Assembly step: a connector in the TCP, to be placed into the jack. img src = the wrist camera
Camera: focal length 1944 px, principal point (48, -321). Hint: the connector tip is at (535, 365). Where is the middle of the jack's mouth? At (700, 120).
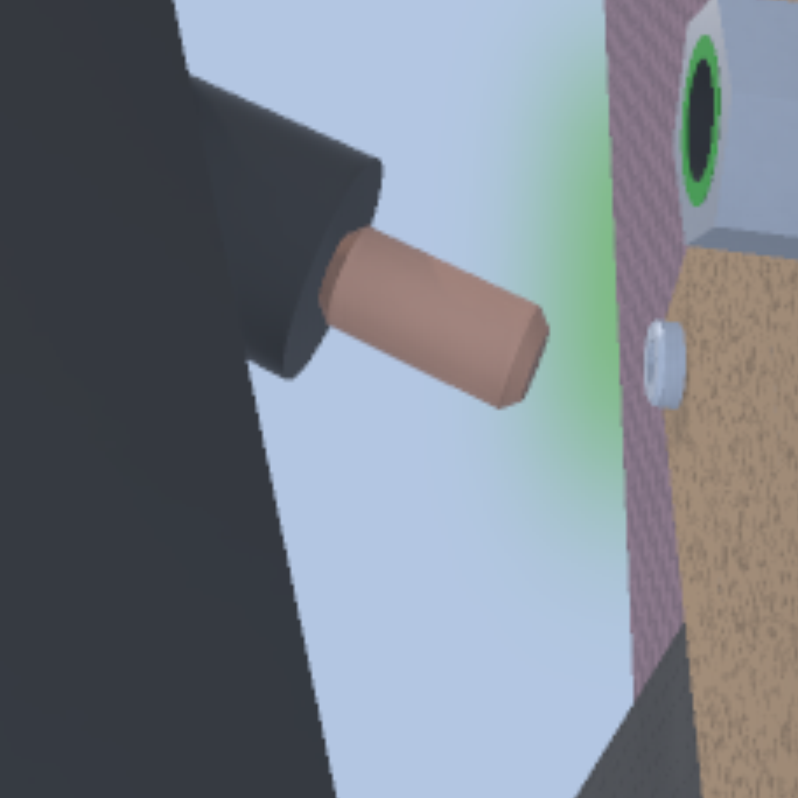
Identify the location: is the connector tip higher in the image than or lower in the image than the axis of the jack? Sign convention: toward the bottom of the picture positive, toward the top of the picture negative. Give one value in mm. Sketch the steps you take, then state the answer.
Tip at (535, 365), jack at (700, 120)
Gap along the axis ≈ 7.4 mm
Pushed straight in, it lands at (687, 386)
Its miss has a component of 266.2 px toward the bottom of the picture
Scale that way ≈ 20.54 px/mm
Offset = 266.2 / 20.54 = 13.0 mm
Final answer: 13.0
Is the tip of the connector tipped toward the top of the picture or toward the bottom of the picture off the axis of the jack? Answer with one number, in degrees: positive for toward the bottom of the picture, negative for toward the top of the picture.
17
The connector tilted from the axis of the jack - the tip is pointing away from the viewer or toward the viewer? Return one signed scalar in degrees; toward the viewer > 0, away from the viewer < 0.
14
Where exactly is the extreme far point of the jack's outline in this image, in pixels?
(687, 122)
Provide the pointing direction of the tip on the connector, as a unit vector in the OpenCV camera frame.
[0.86, 0.32, -0.41]
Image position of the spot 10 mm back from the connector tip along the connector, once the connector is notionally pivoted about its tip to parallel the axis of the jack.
(335, 337)
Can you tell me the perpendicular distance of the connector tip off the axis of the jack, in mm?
13.0
